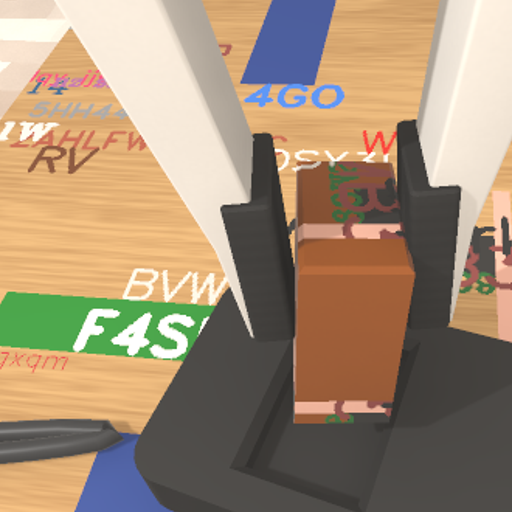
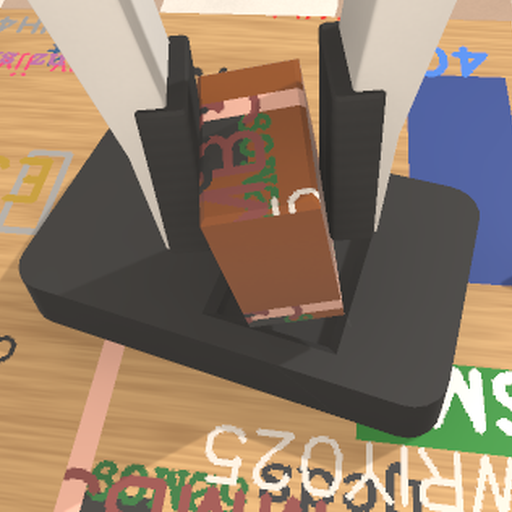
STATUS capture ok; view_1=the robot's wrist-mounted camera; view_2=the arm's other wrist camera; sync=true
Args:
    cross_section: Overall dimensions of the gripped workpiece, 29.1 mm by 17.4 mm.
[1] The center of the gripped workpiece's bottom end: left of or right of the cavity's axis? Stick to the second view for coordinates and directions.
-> Left
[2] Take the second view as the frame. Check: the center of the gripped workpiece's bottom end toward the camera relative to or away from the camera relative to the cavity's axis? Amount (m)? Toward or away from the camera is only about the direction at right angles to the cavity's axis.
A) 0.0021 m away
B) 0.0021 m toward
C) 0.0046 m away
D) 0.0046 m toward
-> D
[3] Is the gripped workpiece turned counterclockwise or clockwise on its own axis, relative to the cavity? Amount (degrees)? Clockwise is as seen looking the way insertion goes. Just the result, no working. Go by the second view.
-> Counterclockwise, 23°
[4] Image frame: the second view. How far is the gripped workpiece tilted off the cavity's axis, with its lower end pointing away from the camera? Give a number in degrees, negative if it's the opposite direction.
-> +7
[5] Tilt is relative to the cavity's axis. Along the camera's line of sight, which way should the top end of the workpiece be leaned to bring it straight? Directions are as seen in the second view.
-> Away from the camera
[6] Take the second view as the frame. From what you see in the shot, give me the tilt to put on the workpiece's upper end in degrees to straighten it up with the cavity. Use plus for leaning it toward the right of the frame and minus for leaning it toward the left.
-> 7°
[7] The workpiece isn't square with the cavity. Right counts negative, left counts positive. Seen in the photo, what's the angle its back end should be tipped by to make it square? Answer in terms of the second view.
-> -7°
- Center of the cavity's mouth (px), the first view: (331, 400)
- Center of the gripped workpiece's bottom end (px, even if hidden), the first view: (337, 362)
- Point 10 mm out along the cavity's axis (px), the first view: (327, 374)
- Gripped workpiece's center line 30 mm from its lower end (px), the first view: (346, 251)
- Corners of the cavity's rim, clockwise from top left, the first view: (309, 319), (409, 345), (357, 500), (243, 461)
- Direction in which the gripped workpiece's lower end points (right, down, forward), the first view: [-0.04, 0.78, 0.63]
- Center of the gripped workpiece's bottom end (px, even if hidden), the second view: (289, 252)
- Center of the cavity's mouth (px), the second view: (298, 252)
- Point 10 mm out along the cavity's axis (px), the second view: (296, 222)
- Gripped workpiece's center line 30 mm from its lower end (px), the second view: (262, 167)
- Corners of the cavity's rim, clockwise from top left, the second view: (272, 178), (372, 201), (328, 342), (215, 307)
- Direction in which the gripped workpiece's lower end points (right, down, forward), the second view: [0.20, 0.60, 0.77]
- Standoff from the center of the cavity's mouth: 0.0067 m
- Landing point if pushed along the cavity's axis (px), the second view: (290, 271)
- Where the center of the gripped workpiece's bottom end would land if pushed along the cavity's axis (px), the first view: (339, 380)
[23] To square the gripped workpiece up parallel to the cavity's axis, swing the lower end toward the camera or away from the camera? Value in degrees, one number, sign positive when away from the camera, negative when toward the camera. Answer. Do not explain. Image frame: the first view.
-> +6
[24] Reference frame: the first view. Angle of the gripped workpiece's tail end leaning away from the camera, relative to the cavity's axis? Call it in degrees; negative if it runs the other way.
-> +6
